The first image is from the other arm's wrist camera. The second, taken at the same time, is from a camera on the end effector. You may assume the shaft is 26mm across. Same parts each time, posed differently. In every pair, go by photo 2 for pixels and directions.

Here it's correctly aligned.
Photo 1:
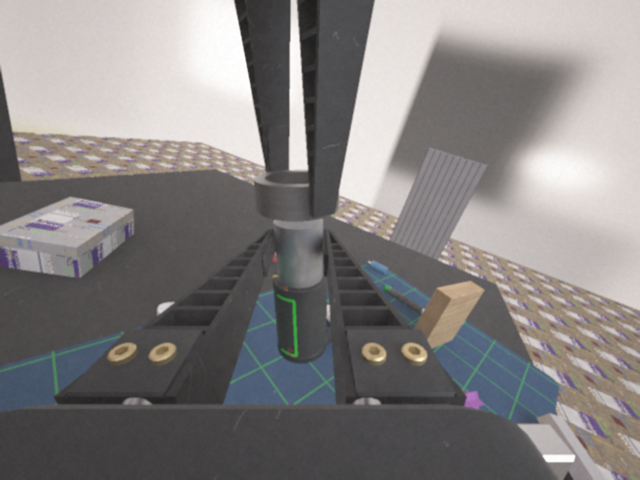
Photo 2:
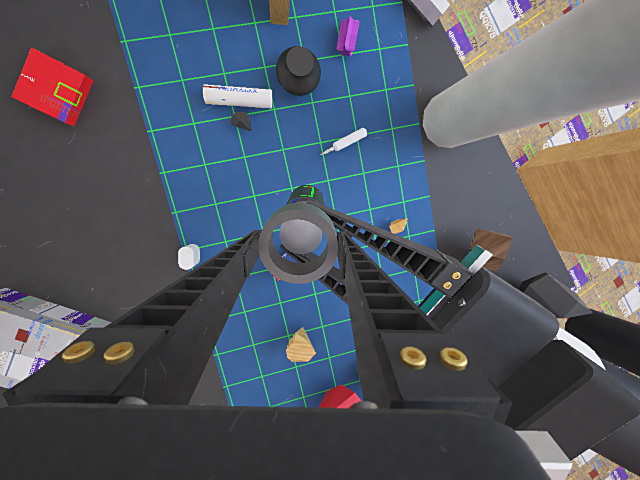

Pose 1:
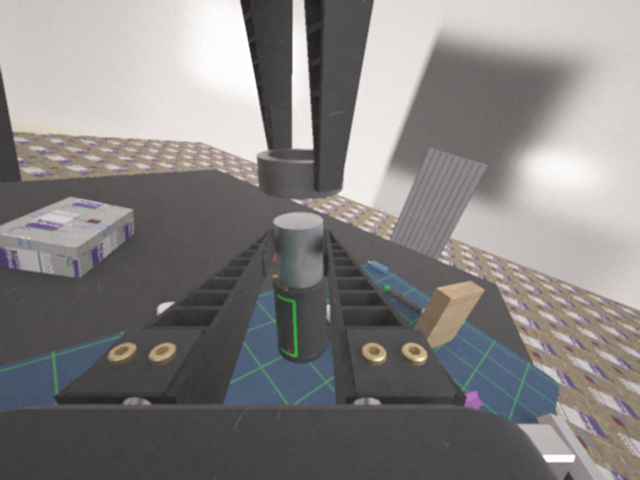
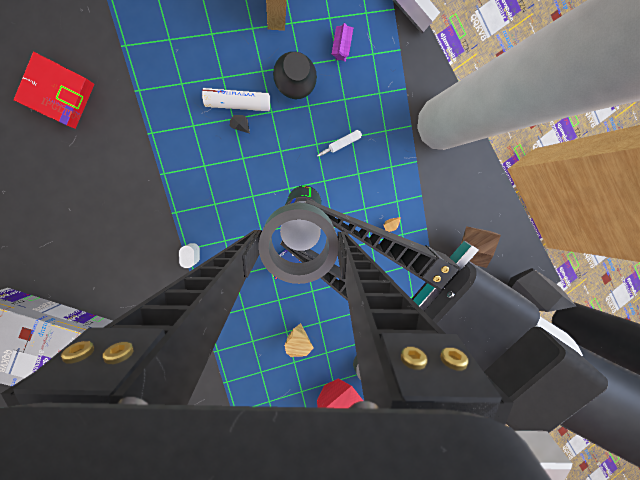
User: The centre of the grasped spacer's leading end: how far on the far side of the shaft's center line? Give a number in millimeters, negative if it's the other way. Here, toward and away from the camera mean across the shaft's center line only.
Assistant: -2.2

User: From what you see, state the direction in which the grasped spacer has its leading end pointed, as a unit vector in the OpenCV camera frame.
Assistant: [-0.06, -0.36, 0.93]
